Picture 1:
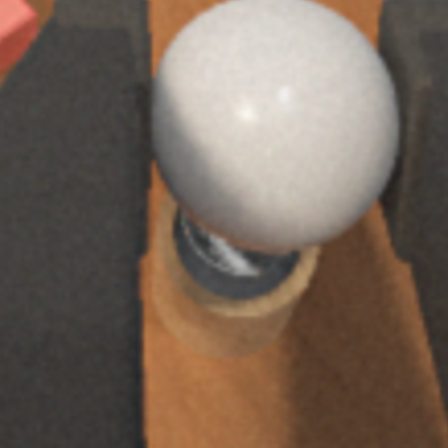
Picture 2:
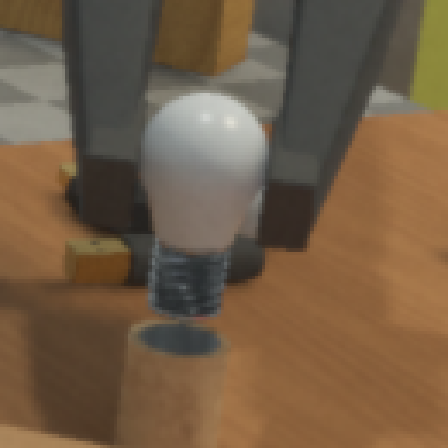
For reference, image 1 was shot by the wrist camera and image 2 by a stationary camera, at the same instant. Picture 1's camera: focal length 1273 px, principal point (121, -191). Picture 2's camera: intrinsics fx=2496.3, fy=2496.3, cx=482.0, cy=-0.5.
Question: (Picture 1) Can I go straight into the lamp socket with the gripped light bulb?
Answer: Yes. It's lined up and straight, so guide it straight in.
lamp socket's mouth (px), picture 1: (237, 232)
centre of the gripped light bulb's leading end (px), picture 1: (242, 215)
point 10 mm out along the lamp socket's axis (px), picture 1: (245, 205)
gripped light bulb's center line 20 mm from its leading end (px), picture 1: (261, 153)
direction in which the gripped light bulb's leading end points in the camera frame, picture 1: [-0.02, 0.57, 0.82]
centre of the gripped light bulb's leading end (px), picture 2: (183, 309)
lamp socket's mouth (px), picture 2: (179, 339)
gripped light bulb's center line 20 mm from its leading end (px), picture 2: (197, 205)
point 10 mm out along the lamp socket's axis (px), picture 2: (186, 287)
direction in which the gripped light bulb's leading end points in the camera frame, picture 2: [-0.15, 0.96, 0.23]
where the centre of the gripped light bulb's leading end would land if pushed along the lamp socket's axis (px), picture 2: (179, 339)
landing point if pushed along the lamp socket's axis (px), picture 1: (237, 231)
